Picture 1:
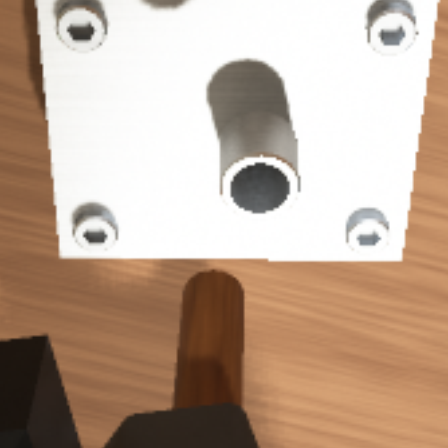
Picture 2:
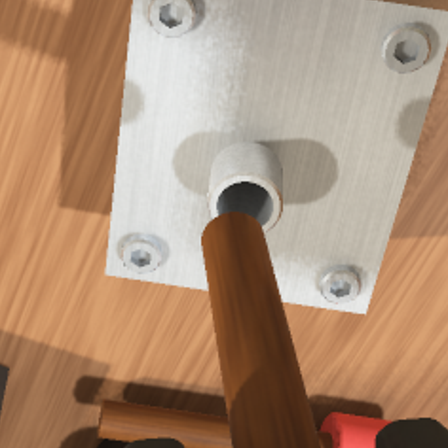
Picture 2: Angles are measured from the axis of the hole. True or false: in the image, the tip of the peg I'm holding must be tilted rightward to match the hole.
True
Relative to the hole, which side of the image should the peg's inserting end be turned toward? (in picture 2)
Right
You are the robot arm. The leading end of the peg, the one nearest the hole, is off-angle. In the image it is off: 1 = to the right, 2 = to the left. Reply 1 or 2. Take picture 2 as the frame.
2
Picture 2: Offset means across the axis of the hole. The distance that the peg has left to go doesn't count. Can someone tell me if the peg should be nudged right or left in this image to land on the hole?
It should be nudged right.
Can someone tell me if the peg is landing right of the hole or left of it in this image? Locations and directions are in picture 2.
It's landing left of it.
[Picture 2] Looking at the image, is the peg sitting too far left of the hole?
Yes
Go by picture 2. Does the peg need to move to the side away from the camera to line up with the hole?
Yes
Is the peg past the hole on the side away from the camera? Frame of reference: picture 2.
No
